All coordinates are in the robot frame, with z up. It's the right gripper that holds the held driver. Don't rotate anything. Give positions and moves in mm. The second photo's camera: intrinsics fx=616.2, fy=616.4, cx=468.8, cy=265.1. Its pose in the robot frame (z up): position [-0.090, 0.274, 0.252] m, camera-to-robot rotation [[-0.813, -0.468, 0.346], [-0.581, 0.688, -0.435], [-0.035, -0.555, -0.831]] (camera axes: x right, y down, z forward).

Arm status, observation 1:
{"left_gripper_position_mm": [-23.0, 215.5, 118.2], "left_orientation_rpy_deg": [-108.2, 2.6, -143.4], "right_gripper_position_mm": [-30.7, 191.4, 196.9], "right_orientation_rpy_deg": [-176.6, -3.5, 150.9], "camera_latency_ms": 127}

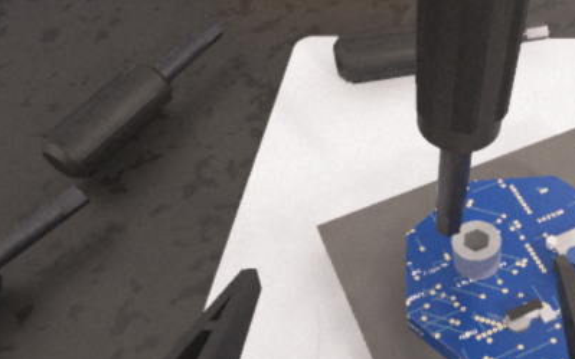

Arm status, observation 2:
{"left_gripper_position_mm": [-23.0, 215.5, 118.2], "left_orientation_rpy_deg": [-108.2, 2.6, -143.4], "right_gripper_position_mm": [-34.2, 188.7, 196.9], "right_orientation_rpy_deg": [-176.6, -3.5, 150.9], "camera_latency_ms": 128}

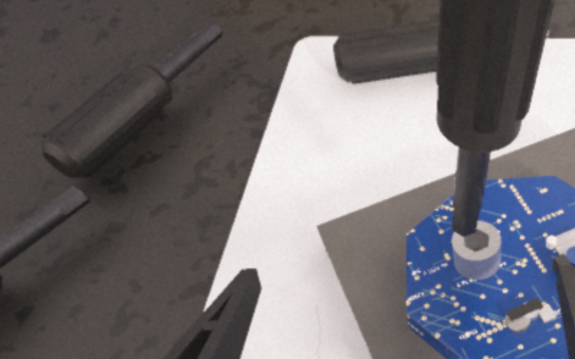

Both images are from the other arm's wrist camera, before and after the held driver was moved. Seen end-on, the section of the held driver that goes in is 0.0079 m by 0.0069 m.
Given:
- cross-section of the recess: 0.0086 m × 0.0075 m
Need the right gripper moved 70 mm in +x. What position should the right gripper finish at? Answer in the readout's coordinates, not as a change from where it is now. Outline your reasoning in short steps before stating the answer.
Now at [-34.2, 188.7, 196.9]
Move by [70.0, 0.0, 0.0]
x: -34.2 + 70.0 = 35.8
y: 188.7 + 0.0 = 188.7
z: 196.9 + 0.0 = 196.9
=> [35.8, 188.7, 196.9]
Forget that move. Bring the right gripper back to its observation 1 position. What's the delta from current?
[3.5, 2.7, 0.0]
